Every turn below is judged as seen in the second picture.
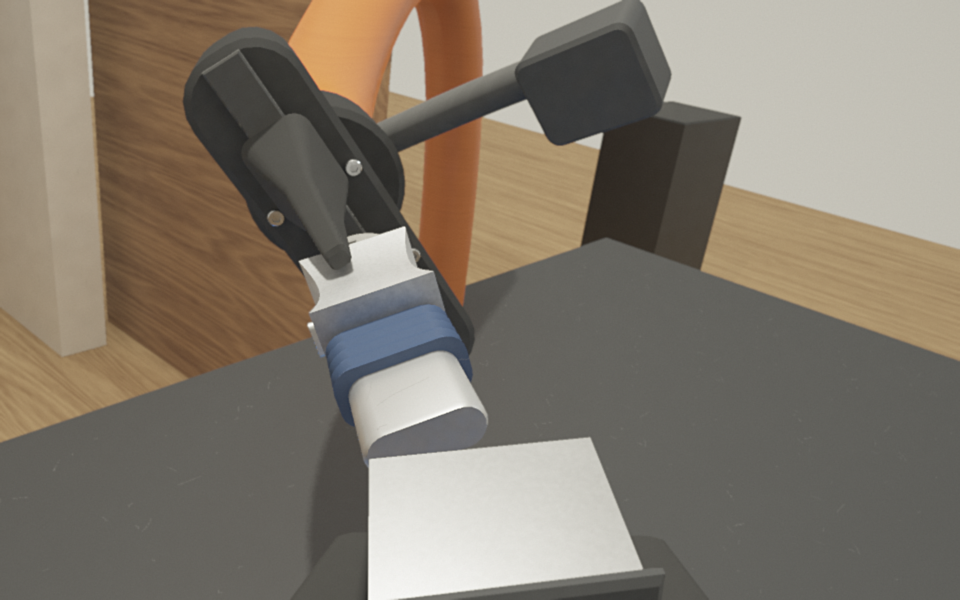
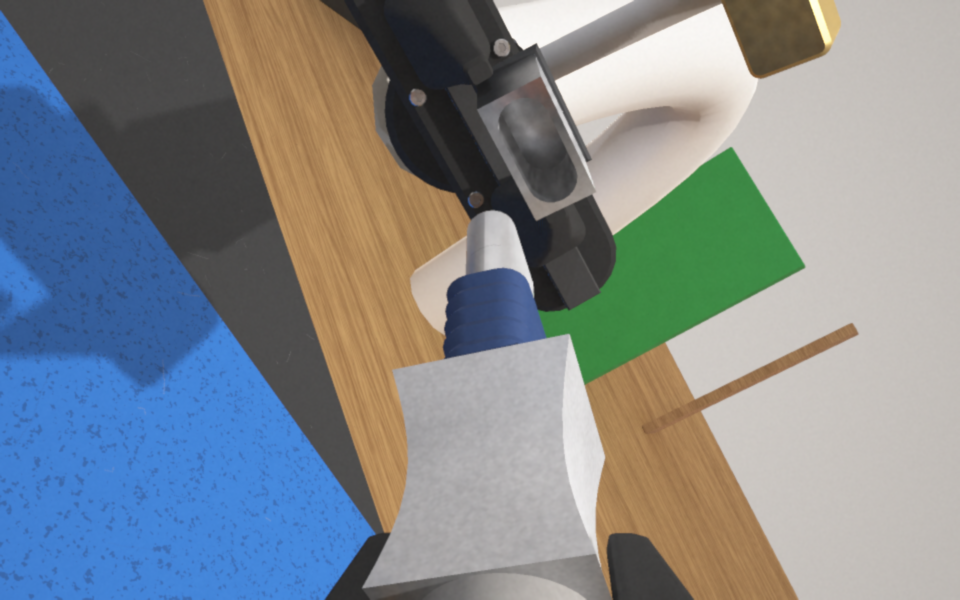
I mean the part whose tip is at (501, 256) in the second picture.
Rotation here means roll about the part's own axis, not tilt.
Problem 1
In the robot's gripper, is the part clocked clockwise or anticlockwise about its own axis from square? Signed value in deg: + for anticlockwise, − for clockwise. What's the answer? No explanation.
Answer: +16
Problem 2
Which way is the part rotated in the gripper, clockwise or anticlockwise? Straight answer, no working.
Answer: anticlockwise
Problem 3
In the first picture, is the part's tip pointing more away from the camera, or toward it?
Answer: toward
